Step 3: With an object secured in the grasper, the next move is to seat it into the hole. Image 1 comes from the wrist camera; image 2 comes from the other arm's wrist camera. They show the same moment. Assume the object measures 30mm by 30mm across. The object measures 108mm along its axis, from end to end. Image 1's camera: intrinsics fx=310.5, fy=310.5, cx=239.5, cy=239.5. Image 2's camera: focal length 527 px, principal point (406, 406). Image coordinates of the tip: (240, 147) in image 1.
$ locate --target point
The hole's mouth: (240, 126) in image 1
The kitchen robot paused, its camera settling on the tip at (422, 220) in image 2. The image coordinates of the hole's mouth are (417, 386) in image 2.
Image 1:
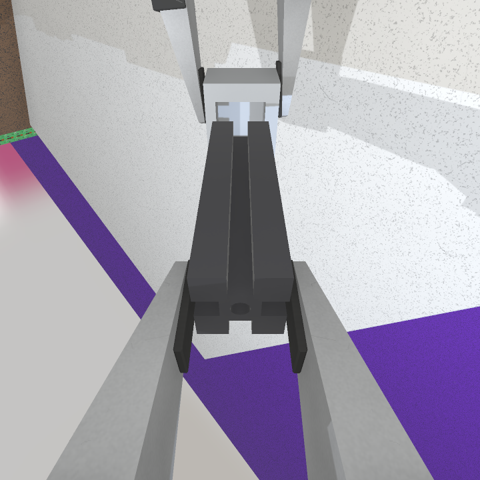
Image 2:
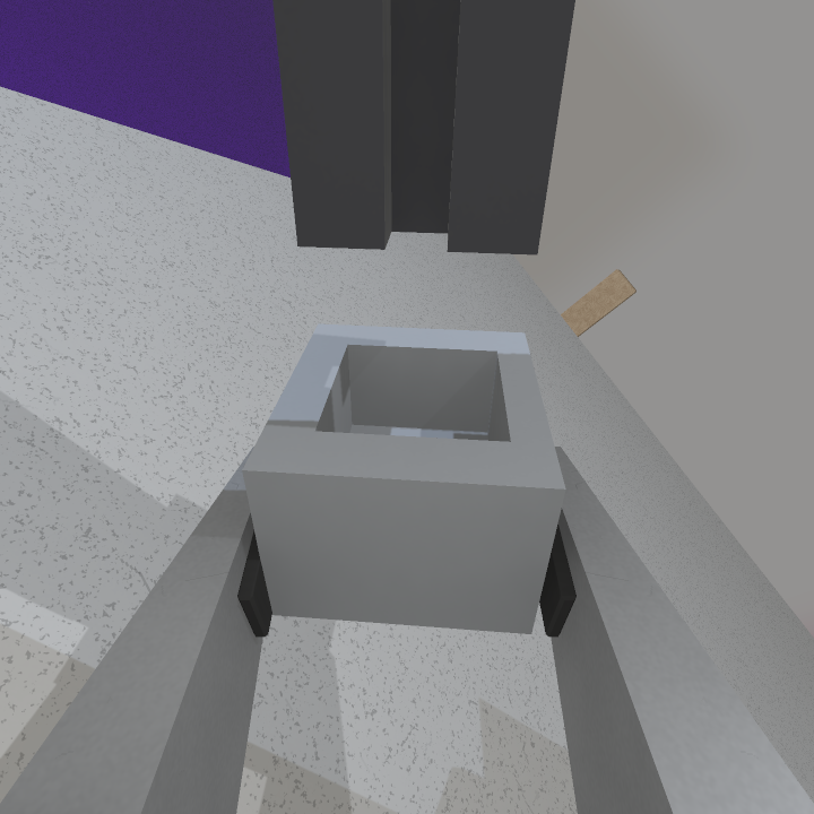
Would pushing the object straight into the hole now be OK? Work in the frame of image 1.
Yes. It's lined up and straight, so slide it straight in.
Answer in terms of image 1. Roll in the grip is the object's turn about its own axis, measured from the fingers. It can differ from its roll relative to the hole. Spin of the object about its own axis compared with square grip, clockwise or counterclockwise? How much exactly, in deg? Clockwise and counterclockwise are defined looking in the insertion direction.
0.0°
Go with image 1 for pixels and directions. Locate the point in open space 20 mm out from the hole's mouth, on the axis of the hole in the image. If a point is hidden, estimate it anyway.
(240, 140)
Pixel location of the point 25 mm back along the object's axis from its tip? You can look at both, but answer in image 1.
(240, 170)
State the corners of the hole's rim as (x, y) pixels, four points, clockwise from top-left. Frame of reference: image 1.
(215, 101), (265, 101), (263, 148), (217, 148)
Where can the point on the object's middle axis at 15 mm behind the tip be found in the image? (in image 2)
(425, 104)
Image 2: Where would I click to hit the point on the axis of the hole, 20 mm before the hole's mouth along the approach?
(420, 277)
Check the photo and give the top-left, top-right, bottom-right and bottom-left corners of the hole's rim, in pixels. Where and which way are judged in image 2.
(347, 344), (497, 351), (510, 441), (314, 431)
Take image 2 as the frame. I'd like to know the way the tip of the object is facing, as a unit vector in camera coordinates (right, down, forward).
[-0.01, 0.84, 0.55]
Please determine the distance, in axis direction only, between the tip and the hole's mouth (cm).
2.86
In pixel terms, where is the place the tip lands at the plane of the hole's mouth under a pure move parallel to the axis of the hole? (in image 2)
(417, 386)
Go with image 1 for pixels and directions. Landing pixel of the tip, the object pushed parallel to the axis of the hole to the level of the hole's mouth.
(240, 126)
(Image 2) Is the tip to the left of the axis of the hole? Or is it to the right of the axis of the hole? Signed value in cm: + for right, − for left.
0.00
